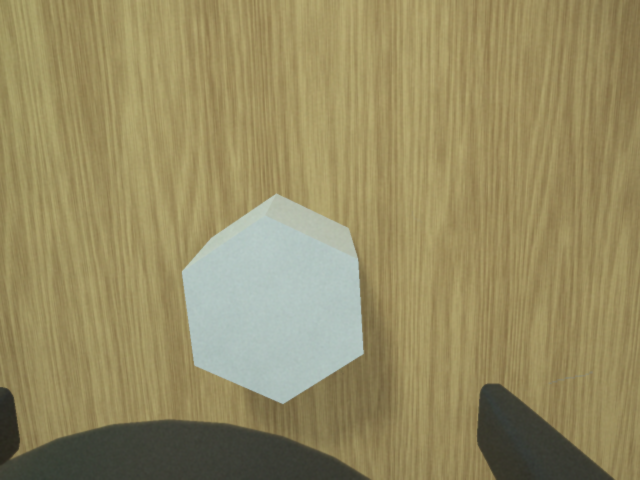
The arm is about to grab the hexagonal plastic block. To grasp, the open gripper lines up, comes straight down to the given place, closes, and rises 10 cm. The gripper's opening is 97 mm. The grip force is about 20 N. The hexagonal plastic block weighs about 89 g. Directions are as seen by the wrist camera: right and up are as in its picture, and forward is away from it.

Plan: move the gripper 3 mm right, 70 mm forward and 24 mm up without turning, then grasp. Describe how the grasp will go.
It's held firmly, and lifts cleanly.

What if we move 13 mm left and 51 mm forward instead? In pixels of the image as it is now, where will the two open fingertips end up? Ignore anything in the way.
[70, 363] and [387, 360]

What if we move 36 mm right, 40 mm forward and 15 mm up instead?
[221, 320] and [560, 318]

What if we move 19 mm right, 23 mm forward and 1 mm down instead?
[143, 391] and [527, 388]

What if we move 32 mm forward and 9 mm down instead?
[84, 411] and [442, 408]

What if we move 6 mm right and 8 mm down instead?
[45, 457] and [506, 453]
